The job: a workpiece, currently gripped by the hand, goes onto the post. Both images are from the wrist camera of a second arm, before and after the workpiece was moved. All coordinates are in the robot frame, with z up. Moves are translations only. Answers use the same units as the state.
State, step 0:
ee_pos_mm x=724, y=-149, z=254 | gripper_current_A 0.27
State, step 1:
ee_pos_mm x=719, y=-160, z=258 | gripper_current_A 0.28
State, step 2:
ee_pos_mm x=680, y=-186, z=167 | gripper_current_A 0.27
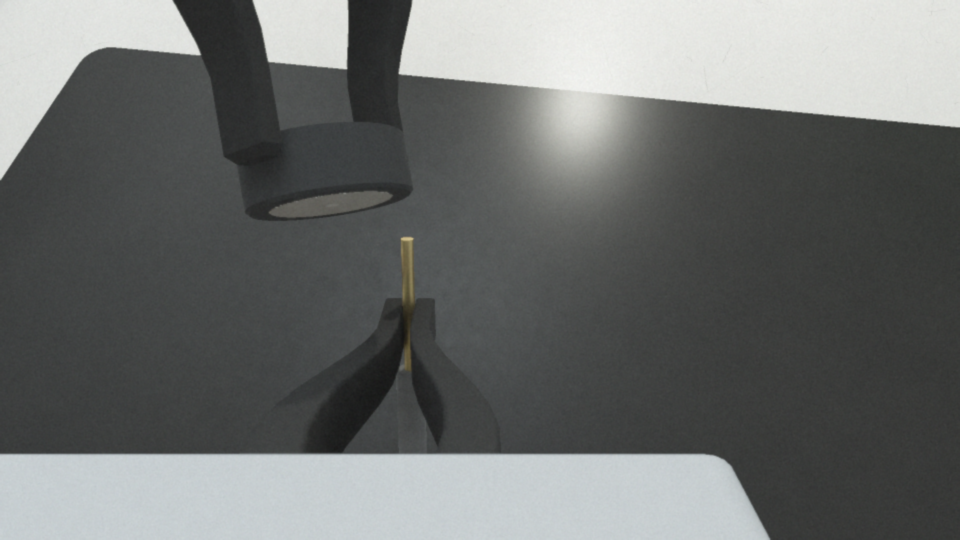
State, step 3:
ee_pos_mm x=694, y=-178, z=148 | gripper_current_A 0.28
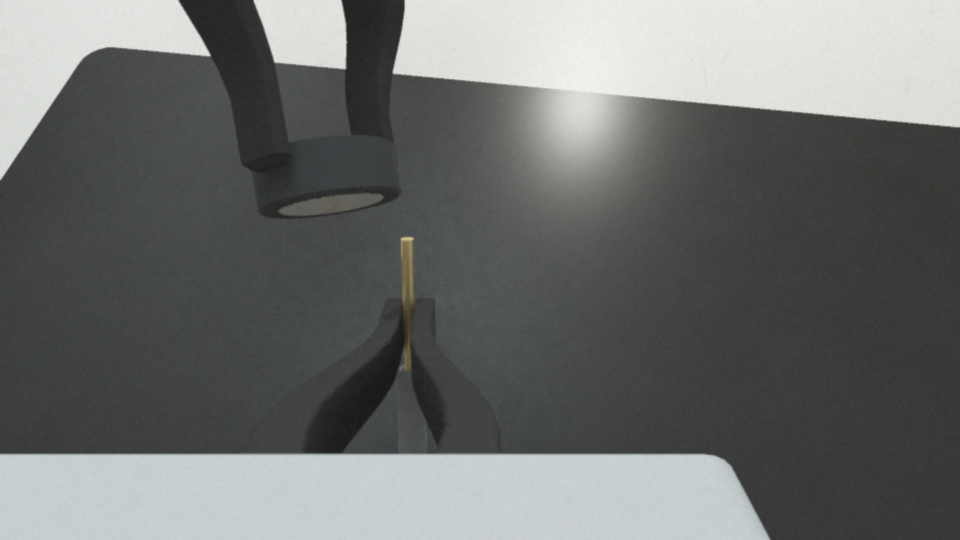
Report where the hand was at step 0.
x=724, y=-149, z=254
